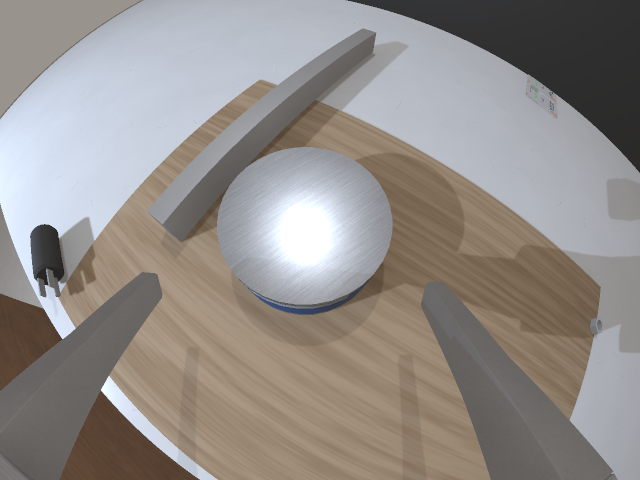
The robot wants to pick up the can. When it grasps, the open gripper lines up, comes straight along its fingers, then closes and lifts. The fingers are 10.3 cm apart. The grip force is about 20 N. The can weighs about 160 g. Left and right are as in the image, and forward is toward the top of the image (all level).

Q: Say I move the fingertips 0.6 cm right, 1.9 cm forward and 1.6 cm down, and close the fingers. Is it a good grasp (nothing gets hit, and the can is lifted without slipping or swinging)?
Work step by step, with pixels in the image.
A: Open fingertips: [195, 253] and [418, 258]
Their height above the table: 3.6 cm
Way in: clear.
The fingers overlap it by 0.4 cm from their tips.
They meet a corner or a slope.
That's too steep for friction to hold.
Answer: No.
